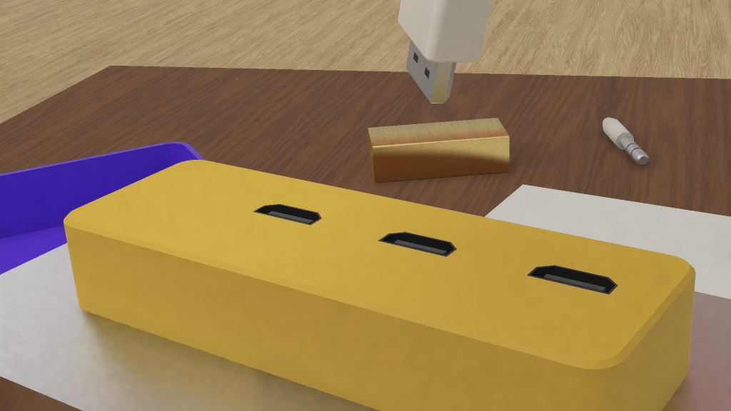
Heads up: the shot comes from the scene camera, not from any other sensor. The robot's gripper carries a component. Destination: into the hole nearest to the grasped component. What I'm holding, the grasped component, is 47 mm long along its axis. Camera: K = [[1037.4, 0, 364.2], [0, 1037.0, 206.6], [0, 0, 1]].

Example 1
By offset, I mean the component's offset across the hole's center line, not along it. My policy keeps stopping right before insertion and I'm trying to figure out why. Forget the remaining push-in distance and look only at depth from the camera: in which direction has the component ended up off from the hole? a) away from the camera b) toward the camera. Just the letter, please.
a
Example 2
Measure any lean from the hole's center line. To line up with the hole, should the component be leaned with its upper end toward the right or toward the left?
Its upper end should be leaned toward the left.
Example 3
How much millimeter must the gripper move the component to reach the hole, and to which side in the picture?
2.8 mm to the left
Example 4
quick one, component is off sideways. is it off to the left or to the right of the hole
to the right
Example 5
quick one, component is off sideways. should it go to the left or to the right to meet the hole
to the left
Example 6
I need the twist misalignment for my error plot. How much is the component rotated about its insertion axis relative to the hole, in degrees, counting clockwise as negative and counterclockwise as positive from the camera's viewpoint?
-38°
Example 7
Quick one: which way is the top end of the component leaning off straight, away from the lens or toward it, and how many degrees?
Toward the lens, 10°
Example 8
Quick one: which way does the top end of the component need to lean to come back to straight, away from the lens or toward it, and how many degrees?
Away from the lens, 10°
